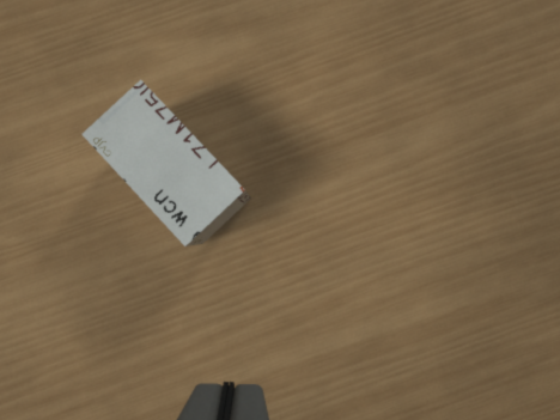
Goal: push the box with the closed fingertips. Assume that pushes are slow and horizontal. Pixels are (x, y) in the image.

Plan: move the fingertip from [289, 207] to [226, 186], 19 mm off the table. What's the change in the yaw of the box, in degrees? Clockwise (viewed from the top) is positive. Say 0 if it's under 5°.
0

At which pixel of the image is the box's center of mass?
[174, 169]
